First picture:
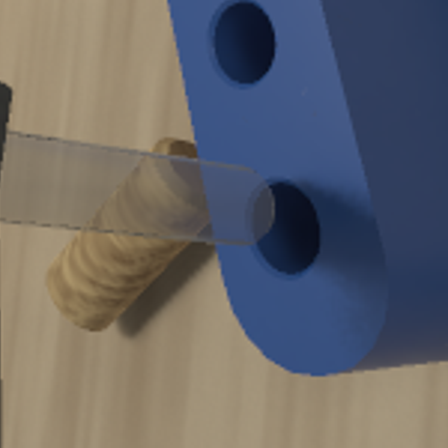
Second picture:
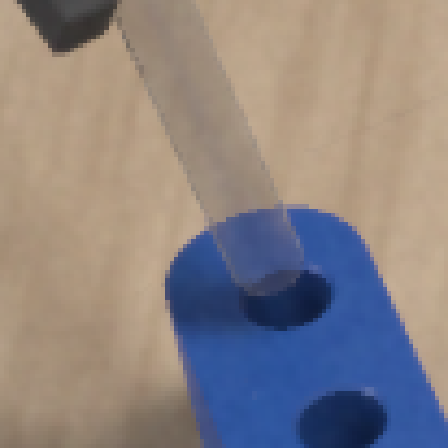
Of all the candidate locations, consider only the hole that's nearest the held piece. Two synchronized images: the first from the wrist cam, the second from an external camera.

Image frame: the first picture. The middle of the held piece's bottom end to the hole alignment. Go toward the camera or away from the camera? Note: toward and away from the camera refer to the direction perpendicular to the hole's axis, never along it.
away

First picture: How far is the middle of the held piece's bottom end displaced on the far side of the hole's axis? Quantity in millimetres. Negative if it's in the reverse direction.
-1.3

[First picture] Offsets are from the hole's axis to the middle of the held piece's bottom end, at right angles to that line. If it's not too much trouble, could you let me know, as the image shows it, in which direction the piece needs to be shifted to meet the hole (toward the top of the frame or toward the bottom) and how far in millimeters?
Toward the bottom of the frame, 2.5 mm

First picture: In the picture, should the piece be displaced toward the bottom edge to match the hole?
Yes

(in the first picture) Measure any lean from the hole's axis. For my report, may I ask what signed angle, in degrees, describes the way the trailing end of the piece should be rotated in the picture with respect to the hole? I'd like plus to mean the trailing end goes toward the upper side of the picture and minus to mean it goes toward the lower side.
-5°

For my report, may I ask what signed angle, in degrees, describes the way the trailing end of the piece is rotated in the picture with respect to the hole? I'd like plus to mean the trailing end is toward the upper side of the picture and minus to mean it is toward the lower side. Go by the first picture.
+5°

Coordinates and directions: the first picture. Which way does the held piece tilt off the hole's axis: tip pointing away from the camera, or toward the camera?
away

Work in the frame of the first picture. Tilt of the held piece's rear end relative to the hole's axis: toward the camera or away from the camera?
toward
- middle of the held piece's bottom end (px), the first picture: (245, 206)
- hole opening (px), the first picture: (281, 228)
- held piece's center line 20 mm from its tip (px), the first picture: (131, 191)
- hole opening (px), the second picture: (287, 295)
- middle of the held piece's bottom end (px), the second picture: (269, 269)
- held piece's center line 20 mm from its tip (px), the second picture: (220, 157)
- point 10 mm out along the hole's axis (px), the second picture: (274, 234)
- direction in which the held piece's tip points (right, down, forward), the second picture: [0.13, 0.61, 0.78]
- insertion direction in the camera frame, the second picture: [0.03, 0.70, 0.72]
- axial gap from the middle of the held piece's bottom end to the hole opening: 7.1 mm
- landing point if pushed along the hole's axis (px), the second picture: (279, 312)
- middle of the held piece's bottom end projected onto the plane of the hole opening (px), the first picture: (287, 205)

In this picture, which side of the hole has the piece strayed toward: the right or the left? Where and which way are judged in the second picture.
It has strayed toward the left.

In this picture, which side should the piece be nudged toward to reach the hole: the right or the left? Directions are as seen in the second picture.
It should be nudged toward the right.
